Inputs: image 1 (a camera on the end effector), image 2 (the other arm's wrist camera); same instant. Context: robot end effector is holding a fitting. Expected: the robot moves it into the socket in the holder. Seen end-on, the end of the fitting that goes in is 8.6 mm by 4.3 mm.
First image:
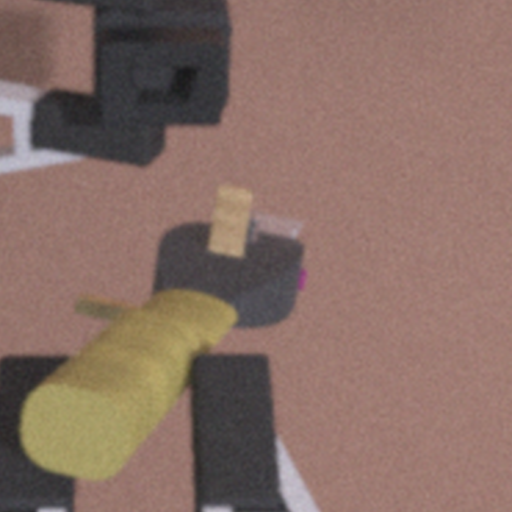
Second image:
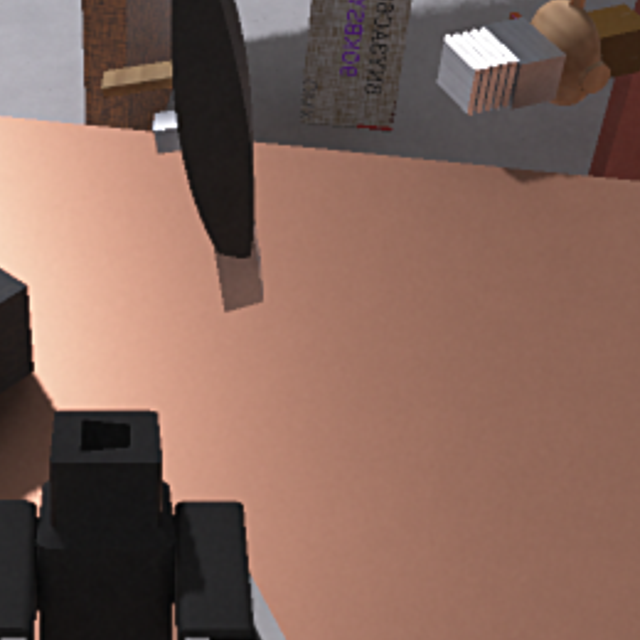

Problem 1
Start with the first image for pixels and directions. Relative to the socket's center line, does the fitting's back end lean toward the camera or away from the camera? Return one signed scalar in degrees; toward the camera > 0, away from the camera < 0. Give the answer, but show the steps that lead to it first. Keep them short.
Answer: Tip at (268, 230)
50 mm back along its center line: (167, 336)
If it were straight, that would be at (307, 435)
The difference has a component of 100.8 px toward the camera
At about 8.43 px/mm, that's 100.8 / 8.43 = 12.0 mm
Its back end leans asin(12.0 / 50) = 14° that way, so its tip points away from the camera
=> 14

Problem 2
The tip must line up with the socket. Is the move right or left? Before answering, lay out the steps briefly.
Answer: Tip at (268, 230), socket at (162, 85)
Gap along the axis ≈ 12.2 mm
Pushed straight in, it lands at (261, 193)
Its miss has a component of 83.8 px right
Scale that way ≈ 7.43 px/mm
Offset = 83.8 / 7.43 = 11.3 mm
=> Left

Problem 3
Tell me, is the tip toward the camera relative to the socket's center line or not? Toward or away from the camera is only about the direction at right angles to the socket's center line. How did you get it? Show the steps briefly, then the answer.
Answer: The first image: tip at (268, 230), socket at (162, 85)
The second image: tip at (244, 290), socket at (106, 435)
Let g be the gap along the axis, d the offset away from the first image's camera, and s the offset to the right in the first image
s ≈ 11.3 mm
In the first image it looks 19.6 mm out along the axis: 0.34 g + 0.94 d - 0.07 s = 19.6
In the second image it looks 16.3 mm out along the axis: 0.94 g + 0.06 d + 0.34 s = 16.3
Solving: g = 12.1 mm, d = 17.3 mm
=> No

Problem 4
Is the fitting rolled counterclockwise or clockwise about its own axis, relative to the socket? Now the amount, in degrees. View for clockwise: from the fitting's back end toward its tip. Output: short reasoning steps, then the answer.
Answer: Across its tip, its midline runs from (238, 224) to (299, 237)
Matched to the socket, that would run from (237, 227) to (299, 234)
So it's rolled about 5° clockwise
=> Clockwise, 5°
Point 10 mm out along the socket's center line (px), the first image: (164, 112)
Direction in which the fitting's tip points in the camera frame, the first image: [0.31, -0.29, 0.91]
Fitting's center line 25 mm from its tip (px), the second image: (211, 79)
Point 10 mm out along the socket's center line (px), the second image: (106, 344)
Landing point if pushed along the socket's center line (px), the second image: (239, 393)
